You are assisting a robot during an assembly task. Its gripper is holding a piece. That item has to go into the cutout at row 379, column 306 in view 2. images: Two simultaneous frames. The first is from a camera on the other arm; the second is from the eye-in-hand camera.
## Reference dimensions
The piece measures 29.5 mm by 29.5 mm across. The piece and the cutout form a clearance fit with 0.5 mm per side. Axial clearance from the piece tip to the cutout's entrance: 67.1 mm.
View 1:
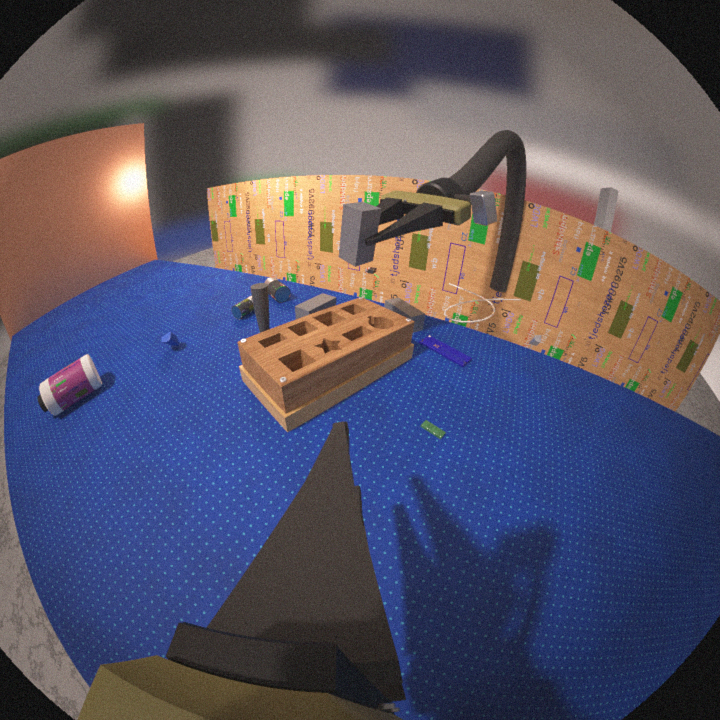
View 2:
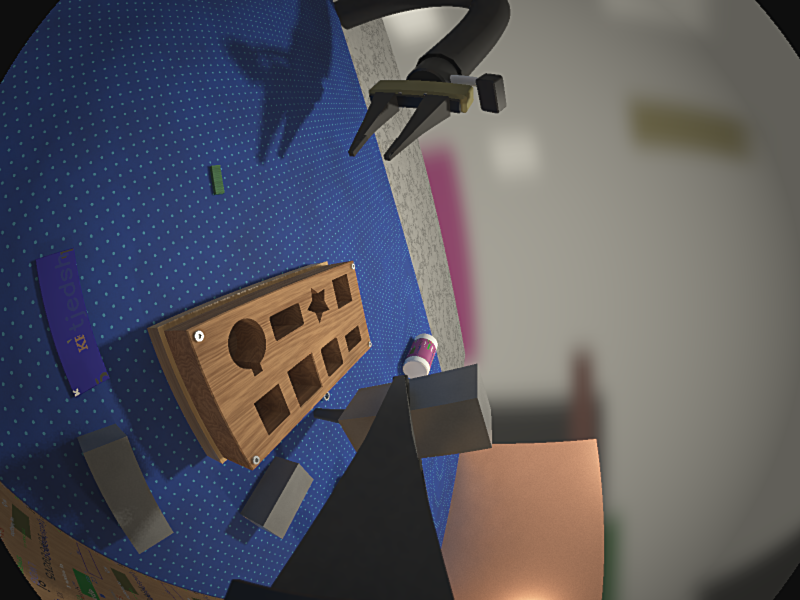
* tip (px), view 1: (355, 259)

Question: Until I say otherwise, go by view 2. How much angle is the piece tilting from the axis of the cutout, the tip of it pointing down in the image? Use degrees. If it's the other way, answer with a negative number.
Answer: 12
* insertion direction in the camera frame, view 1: [-0.03, 0.80, 0.59]
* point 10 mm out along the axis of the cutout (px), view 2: (316, 380)
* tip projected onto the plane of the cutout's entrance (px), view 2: (273, 410)
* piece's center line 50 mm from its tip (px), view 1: (360, 220)
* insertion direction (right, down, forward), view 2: [-0.94, 0.06, 0.34]
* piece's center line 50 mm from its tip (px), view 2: (450, 411)
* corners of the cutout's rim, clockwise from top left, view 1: (312, 317), (331, 310), (347, 318), (328, 326)
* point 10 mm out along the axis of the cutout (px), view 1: (329, 310)

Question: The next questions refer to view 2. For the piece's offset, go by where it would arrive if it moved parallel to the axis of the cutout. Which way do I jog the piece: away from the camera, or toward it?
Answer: away
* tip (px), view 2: (360, 425)
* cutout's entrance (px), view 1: (329, 317)

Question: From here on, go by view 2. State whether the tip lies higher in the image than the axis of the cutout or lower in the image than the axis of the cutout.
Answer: lower

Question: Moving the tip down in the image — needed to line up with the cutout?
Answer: no
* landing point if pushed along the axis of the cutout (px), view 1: (353, 308)
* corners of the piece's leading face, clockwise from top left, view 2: (359, 388), (378, 428), (362, 462), (337, 420)

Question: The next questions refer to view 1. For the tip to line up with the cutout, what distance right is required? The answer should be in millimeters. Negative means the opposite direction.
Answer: -29.3
